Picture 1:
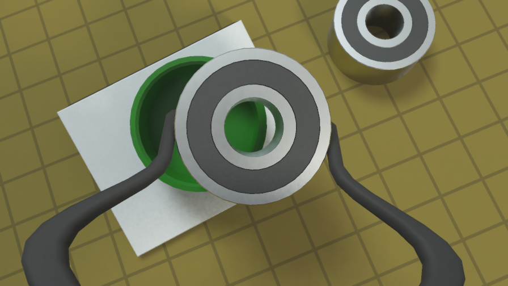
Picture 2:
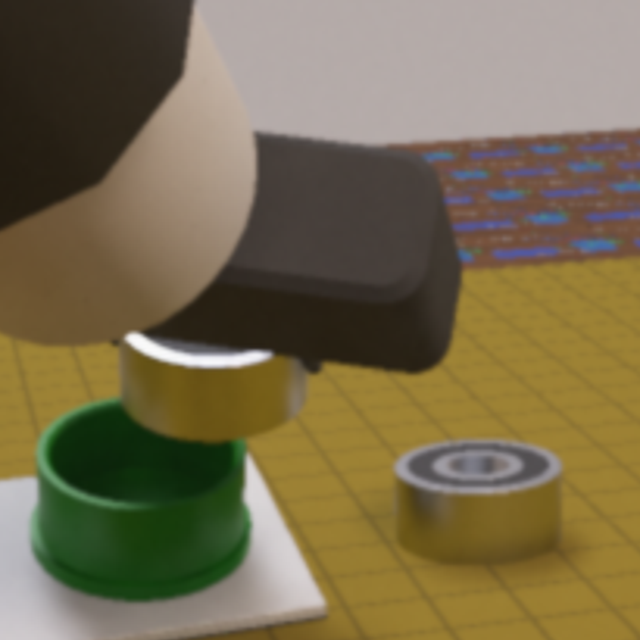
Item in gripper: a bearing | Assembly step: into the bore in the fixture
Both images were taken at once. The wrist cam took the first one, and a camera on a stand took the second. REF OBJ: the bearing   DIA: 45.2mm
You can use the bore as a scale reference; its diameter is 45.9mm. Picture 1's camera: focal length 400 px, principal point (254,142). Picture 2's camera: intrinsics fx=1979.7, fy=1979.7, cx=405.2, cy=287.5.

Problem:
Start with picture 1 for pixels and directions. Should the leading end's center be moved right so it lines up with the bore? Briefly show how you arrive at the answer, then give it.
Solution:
Leading end at (250,126), bore at (199,124)
Gap along the axis ≈ 19.9 mm
Pushed straight in, it lands at (245,126)
Its miss has a component of 46.4 px right
Scale that way ≈ 2.62 px/mm
Offset = 46.4 / 2.62 = 17.7 mm
So: No
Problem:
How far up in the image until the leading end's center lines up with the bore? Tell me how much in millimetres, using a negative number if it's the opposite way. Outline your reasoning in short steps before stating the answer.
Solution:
Leading end at (250,126), bore at (199,124)
Gap along the axis ≈ 19.9 mm
Pushed straight in, it lands at (245,126)
Its miss has a component of 2.1 px down in the image
Scale that way ≈ 2.61 px/mm
Offset = 2.1 / 2.61 = 0.8 mm
So: 0.8
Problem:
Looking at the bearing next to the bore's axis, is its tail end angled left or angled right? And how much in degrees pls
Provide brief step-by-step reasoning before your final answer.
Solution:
Leading end at (250,126)
20 mm back along its center line: (253,127)
If it were straight, that would be at (255,127)
The difference has a component of 1.8 px left
At about 3.48 px/mm, that's 1.8 / 3.48 = 0.5 mm
Its tail end leans asin(0.5 / 20) = 1° that way, so its leading end points right
So: Left, 1 degree
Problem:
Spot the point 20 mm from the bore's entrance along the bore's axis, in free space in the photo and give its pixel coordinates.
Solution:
(196,124)
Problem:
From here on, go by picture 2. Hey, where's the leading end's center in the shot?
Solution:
(213,391)
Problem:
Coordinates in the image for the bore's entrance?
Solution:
(142,449)
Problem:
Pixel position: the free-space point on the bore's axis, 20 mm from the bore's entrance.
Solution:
(143,380)
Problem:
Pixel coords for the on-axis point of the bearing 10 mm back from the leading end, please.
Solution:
(214,355)
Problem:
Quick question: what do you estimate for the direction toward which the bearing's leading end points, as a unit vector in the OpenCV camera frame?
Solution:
[-0.05, 0.89, 0.46]
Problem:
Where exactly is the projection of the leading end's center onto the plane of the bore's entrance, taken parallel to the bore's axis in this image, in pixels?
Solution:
(211,460)
